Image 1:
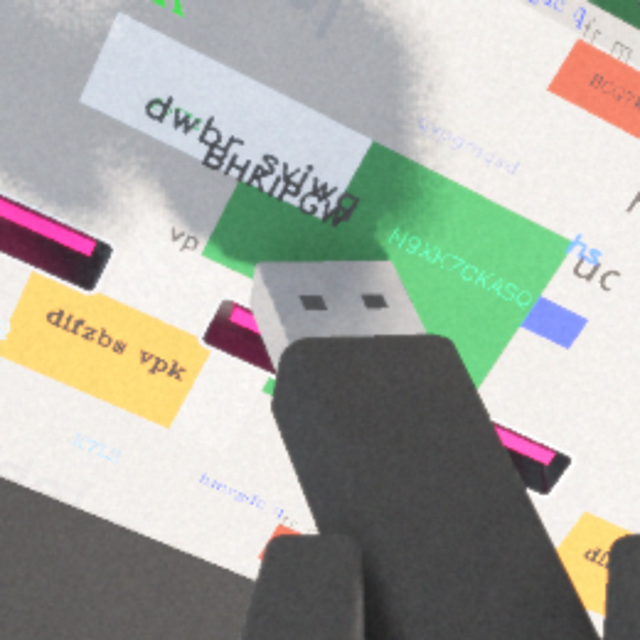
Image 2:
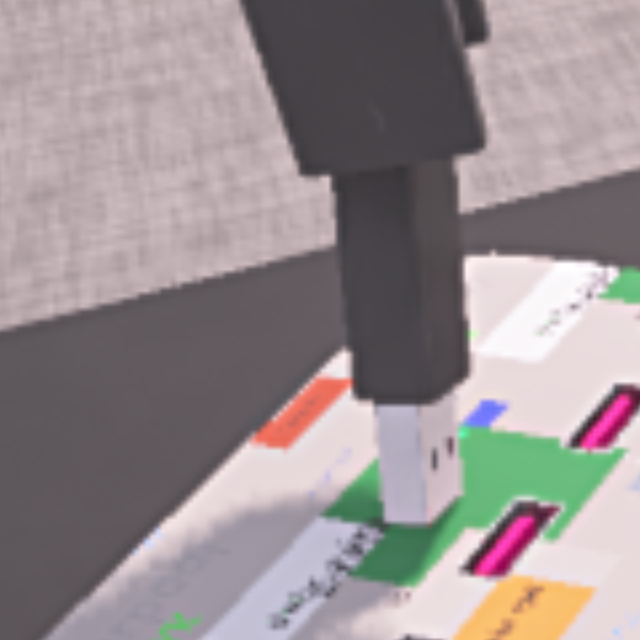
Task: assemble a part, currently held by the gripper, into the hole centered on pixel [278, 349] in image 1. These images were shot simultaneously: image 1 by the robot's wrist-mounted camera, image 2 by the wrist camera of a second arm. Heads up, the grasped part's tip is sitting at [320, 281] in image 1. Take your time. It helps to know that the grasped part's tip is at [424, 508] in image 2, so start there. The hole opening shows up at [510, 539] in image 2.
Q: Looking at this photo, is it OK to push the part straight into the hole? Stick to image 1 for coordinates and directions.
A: No. Tilt the part's rear end 19.9° left and 5.7° to the near side, pivoting on its tip. Twist it 16.8° clockwise, as seen from its rear end. Shift the part 2.9 mm left and 8.7 mm to the far side. Then push it straight in.
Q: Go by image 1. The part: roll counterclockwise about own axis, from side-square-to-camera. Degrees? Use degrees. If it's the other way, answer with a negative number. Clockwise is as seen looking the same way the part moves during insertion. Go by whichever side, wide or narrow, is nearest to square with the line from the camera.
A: -28.9
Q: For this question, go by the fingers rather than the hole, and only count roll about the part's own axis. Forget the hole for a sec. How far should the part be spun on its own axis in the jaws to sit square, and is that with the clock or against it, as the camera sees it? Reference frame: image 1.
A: 13.5 degrees against the clock
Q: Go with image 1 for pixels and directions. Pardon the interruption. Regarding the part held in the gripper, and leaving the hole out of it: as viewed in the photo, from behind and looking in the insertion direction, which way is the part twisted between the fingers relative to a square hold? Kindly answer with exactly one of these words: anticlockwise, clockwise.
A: clockwise
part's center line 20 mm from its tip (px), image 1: [390, 440]
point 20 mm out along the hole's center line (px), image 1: [258, 485]
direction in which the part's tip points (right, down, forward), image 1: [-0.32, -0.73, 0.61]
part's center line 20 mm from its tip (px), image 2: [407, 306]
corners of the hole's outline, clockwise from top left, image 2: [518, 499], [562, 506], [502, 580], [456, 572]
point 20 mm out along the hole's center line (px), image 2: [461, 364]
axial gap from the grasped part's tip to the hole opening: 2.3 mm
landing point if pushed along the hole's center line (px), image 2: [430, 526]
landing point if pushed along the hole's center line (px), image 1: [321, 267]
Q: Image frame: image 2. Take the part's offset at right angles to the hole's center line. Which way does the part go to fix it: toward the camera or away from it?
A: Toward the camera, 5.6 mm.
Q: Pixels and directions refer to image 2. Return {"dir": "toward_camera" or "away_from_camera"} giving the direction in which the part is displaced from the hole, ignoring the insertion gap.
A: {"dir": "away_from_camera"}
